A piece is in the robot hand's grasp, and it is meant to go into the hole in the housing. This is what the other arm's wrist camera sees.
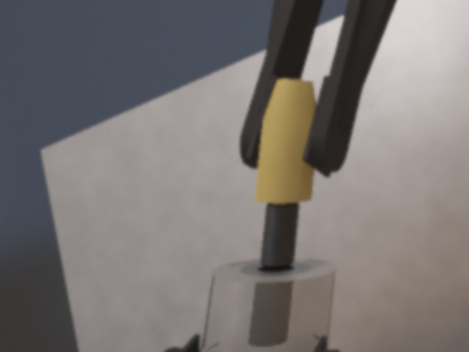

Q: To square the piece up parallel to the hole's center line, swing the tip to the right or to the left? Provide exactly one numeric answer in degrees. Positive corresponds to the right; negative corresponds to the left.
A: -1.0
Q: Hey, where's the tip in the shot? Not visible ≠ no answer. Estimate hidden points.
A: (276, 267)
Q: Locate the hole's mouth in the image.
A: (276, 268)
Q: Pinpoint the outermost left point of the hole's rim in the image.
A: (257, 269)
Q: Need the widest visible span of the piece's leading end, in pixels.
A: 24
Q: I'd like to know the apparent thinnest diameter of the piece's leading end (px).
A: 5
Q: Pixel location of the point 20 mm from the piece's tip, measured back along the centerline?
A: (289, 146)
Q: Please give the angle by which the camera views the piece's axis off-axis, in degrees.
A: 77.5
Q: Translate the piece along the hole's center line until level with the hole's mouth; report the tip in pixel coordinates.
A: (276, 268)
